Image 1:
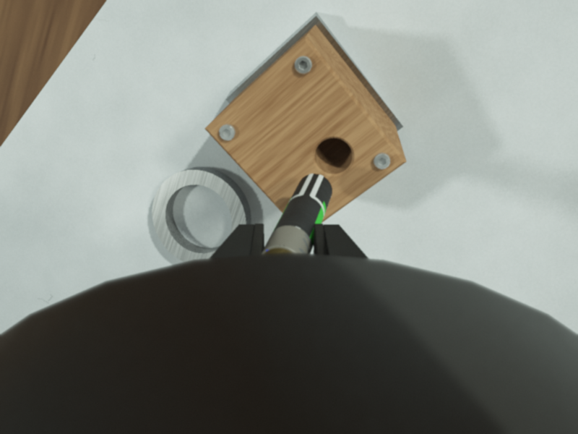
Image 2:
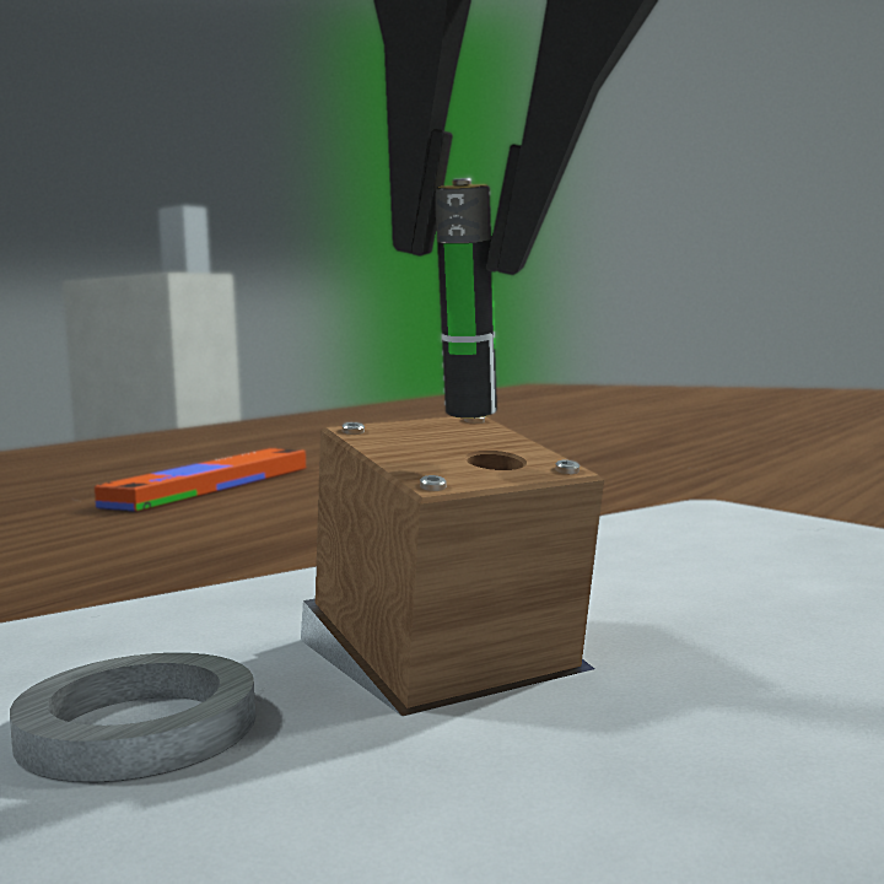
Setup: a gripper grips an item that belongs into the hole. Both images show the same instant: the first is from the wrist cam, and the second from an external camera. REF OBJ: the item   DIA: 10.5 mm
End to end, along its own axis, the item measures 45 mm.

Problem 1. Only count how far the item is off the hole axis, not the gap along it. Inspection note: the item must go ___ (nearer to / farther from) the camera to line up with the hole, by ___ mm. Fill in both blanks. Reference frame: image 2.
Farther from, 5.8 mm
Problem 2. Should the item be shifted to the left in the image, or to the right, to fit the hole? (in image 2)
It should be shifted to the right.
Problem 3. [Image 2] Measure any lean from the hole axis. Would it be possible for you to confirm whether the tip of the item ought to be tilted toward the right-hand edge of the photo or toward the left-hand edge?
It ought to be tilted toward the left-hand edge.
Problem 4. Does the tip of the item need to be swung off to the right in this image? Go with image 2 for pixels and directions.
No.
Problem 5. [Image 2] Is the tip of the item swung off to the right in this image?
Yes.
